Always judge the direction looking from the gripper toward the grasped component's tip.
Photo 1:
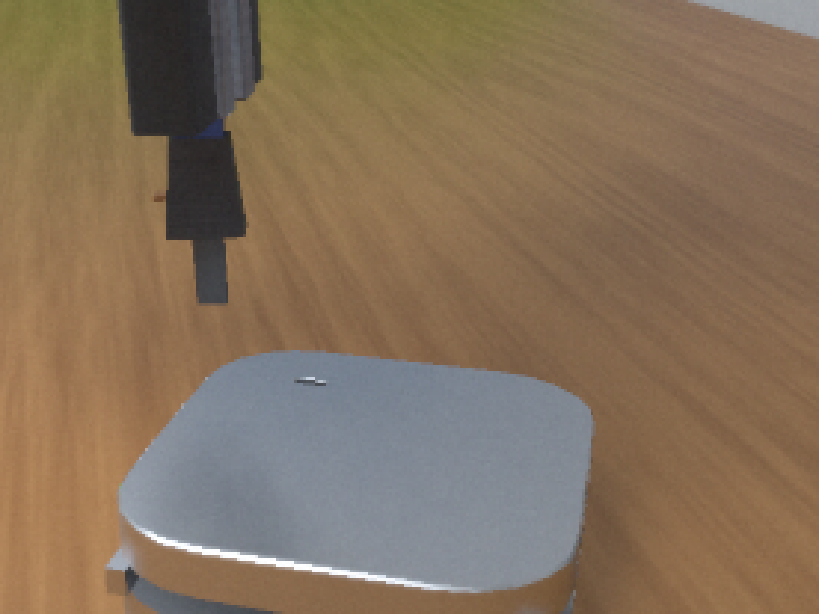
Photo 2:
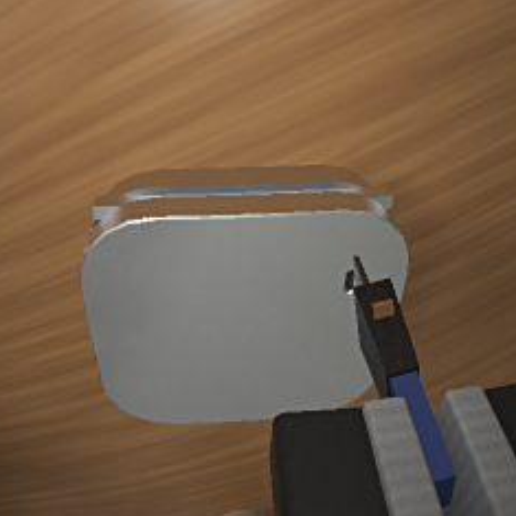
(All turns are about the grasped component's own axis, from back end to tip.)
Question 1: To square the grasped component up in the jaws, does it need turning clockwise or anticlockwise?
Clockwise
